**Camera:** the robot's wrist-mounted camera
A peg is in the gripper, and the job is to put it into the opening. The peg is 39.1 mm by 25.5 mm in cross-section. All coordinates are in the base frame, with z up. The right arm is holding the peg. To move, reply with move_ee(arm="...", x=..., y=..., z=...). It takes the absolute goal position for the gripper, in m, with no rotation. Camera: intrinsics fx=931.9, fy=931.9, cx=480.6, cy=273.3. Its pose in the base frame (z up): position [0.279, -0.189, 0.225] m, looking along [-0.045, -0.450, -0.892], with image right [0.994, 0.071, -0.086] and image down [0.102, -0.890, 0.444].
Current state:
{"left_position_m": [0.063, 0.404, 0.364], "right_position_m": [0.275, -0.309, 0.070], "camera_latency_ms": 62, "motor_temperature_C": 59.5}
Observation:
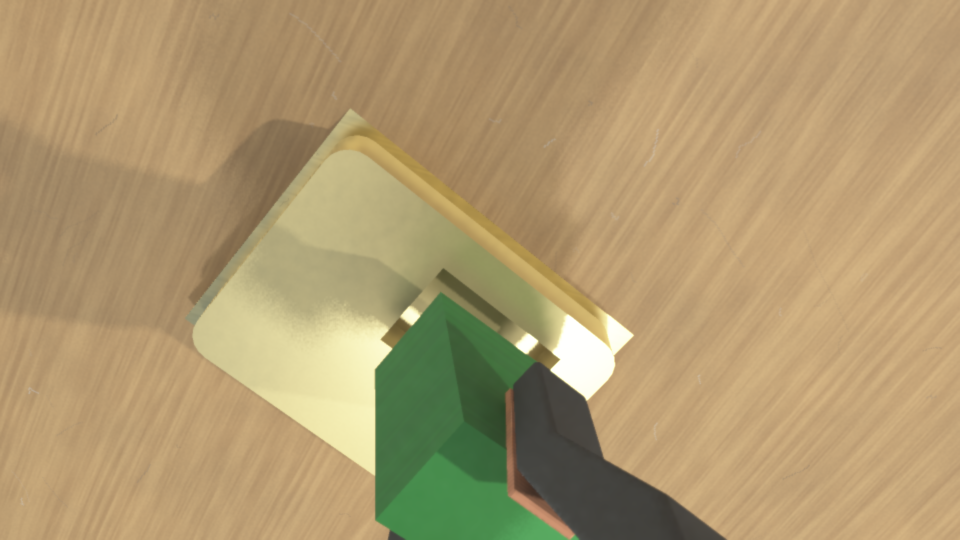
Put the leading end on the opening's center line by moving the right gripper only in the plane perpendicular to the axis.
move_ee(arm="right", x=0.275, y=-0.309, z=0.070)

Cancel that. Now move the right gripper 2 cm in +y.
move_ee(arm="right", x=0.275, y=-0.289, z=0.070)
